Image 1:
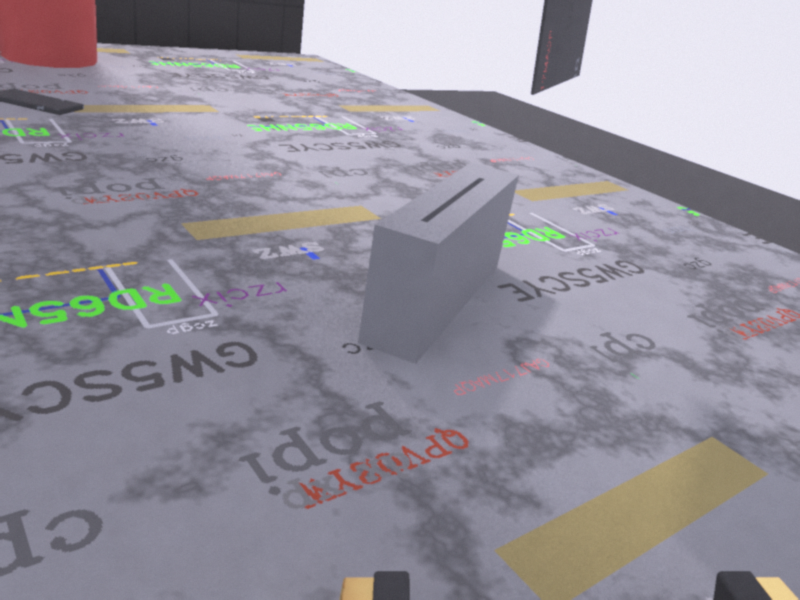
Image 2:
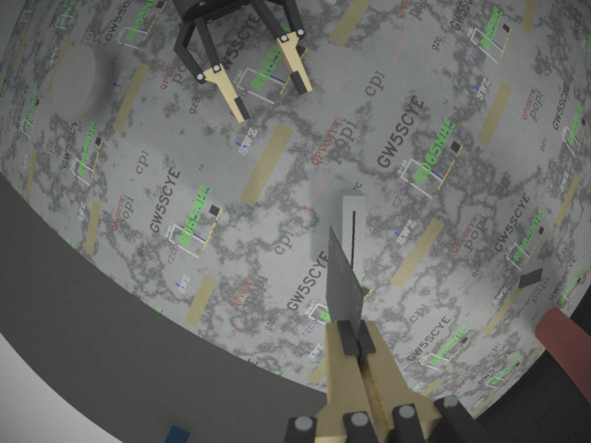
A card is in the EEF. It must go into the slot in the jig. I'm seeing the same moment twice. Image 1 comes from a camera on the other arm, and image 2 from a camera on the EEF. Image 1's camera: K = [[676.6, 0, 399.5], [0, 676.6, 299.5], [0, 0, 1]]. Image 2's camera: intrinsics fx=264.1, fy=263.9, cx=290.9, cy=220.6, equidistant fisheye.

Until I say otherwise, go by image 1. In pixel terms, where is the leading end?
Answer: [557, 84]
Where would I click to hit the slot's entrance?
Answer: [456, 197]
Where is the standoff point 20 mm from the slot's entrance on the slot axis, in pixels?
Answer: [468, 134]
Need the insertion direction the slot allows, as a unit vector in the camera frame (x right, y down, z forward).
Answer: [-0.15, 0.88, 0.46]
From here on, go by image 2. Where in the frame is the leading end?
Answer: [328, 264]
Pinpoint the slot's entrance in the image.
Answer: [353, 243]
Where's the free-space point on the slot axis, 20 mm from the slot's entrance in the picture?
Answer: [356, 252]
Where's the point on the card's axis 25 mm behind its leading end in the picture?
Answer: [333, 281]
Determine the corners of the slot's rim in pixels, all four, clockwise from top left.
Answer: [352, 211], [355, 211], [352, 273], [350, 273]
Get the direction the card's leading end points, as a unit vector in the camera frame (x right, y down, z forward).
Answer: [0.00, -0.26, 0.97]
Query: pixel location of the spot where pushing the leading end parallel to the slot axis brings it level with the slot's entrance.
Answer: [326, 244]
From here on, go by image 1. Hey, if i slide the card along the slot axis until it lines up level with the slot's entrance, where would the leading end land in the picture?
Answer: [525, 216]
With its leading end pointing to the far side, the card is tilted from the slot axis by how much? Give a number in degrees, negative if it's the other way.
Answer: -1
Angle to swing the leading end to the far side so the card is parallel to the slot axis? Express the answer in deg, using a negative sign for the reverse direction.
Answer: 1
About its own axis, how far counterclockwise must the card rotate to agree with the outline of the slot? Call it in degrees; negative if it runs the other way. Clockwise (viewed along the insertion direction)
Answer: 2
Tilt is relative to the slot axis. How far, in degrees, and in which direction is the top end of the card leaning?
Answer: 5° to the left
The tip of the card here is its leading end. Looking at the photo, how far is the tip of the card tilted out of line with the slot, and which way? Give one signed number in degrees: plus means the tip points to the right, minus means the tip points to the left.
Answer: 5°
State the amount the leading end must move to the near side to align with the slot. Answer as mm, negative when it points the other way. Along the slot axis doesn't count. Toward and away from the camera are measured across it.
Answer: -4.7
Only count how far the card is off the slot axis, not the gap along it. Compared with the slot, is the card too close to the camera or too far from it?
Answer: Too close
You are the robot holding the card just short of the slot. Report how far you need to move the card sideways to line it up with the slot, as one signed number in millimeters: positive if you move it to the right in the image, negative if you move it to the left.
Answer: -21.9 mm
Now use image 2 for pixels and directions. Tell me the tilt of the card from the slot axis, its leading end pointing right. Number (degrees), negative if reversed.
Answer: -5
